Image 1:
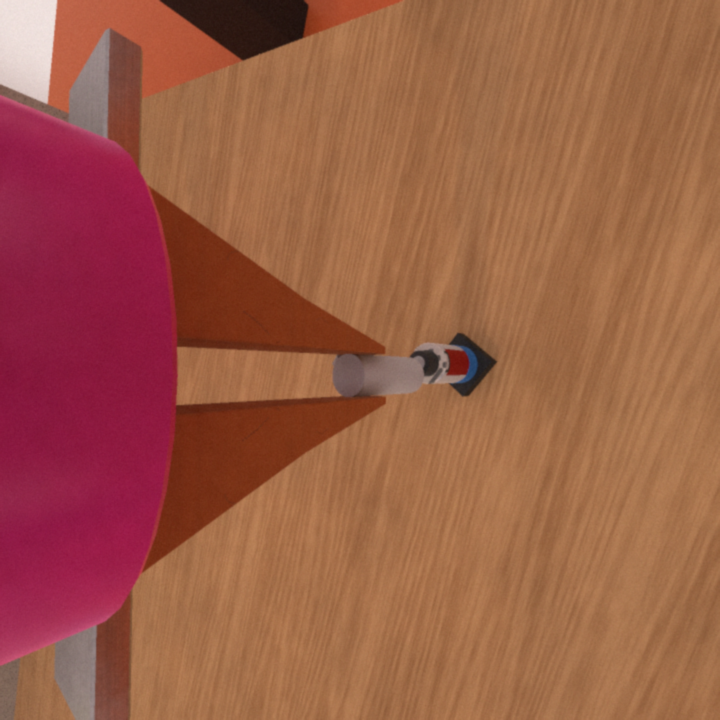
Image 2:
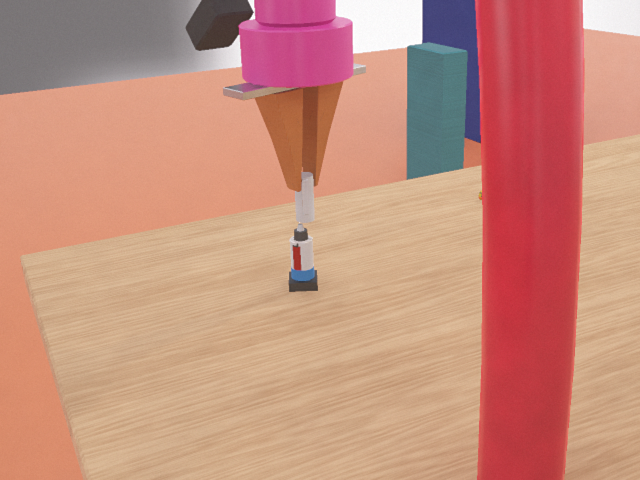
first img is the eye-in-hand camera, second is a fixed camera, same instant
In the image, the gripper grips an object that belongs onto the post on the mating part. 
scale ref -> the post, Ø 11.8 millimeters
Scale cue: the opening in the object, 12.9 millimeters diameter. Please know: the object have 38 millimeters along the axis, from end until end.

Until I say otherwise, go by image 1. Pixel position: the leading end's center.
[408, 375]
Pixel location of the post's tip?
[412, 362]
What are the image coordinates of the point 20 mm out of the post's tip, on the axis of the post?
[384, 361]
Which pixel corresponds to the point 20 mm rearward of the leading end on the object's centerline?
[379, 375]
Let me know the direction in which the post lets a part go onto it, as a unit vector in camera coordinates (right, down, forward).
[0.63, 0.02, 0.78]
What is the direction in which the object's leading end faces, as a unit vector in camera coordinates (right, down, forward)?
[0.64, 0.03, 0.76]
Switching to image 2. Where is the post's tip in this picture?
[300, 224]
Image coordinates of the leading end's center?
[305, 219]
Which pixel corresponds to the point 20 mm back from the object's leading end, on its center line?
[304, 196]
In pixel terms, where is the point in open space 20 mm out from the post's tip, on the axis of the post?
[299, 200]
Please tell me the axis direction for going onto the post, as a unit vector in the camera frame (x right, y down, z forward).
[0.04, 0.92, 0.38]
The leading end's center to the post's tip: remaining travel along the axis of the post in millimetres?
2.5 mm
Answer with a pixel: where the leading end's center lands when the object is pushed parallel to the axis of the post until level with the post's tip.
[305, 222]
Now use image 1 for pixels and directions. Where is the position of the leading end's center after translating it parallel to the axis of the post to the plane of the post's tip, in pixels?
[411, 375]
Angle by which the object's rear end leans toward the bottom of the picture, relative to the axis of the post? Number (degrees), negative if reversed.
0
